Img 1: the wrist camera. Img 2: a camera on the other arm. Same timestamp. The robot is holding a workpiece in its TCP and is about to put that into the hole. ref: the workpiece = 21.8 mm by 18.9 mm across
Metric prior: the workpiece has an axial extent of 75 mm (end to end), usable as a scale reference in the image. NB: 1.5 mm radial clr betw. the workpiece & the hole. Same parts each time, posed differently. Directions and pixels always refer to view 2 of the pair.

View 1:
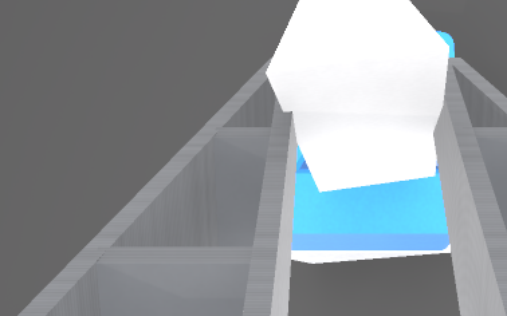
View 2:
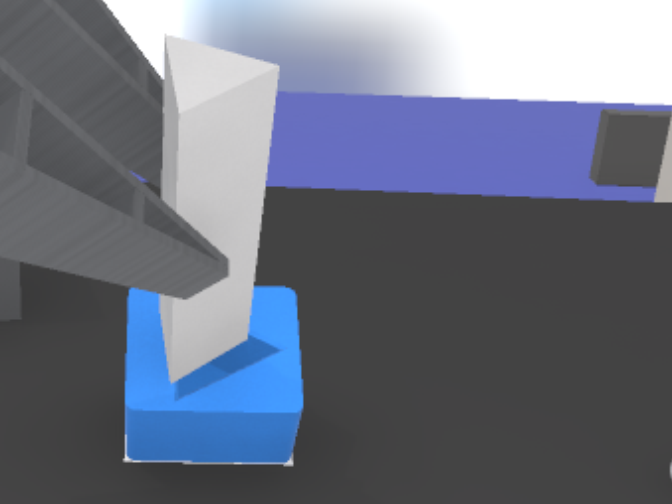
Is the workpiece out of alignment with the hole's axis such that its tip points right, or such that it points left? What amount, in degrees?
right, 0.6 deg
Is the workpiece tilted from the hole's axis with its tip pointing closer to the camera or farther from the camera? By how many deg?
closer, 3.9 deg
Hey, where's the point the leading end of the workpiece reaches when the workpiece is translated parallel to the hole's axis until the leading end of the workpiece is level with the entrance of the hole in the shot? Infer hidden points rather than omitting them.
(192, 347)

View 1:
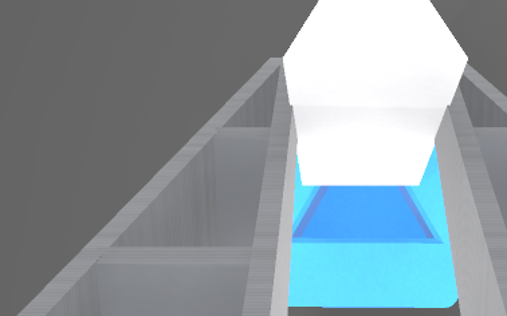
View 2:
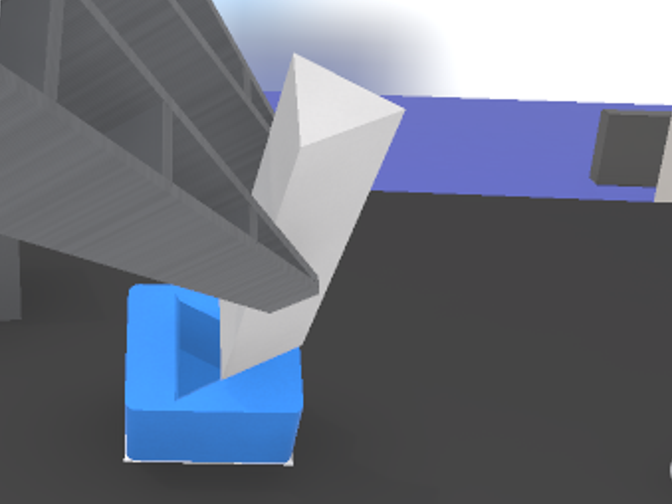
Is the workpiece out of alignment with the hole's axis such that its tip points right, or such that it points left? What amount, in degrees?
left, 6.5 deg
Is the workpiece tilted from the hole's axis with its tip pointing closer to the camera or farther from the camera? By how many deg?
farther, 1.3 deg
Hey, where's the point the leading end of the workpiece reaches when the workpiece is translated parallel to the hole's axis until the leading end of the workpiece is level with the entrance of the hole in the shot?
(247, 345)

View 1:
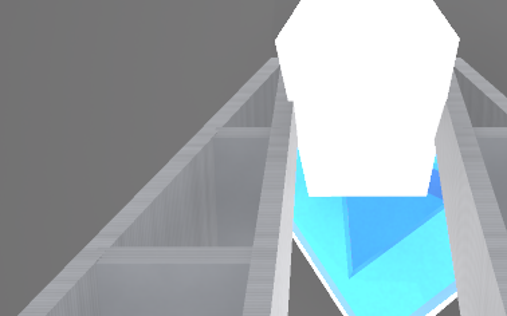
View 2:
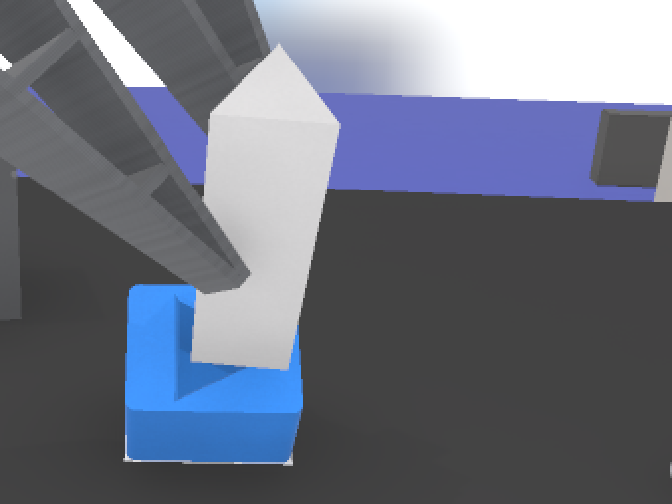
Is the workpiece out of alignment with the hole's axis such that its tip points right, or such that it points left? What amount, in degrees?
left, 0.2 deg
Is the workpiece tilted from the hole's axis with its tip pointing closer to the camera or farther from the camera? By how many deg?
farther, 0.4 deg
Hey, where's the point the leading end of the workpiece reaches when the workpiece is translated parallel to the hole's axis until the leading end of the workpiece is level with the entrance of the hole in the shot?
(240, 346)
